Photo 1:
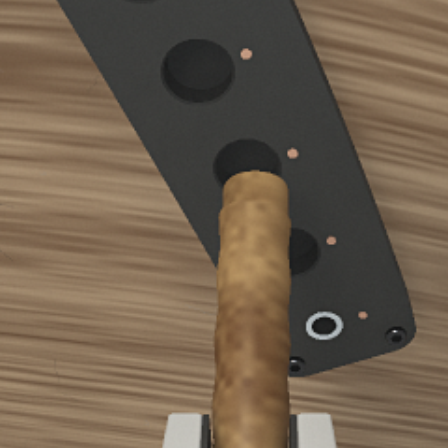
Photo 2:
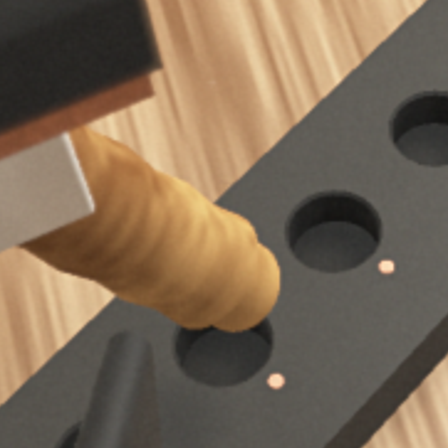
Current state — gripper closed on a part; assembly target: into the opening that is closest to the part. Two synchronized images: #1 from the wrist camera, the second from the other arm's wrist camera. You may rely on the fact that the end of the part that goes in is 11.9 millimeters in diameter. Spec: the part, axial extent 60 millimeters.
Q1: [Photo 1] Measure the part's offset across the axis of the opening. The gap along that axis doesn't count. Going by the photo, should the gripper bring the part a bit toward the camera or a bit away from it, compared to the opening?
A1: A bit away from the camera, 3.8 mm.
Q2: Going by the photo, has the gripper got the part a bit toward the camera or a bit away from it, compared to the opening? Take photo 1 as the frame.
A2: A bit toward the camera, 3.8 mm.
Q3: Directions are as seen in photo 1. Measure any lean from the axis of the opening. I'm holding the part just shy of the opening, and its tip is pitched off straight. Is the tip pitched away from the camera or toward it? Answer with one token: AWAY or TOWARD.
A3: TOWARD
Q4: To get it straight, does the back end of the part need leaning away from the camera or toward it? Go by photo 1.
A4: Toward the camera
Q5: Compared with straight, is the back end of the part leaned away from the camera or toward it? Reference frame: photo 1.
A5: Away from the camera
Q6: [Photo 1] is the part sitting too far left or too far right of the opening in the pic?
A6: too far right
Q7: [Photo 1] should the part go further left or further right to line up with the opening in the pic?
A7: further left
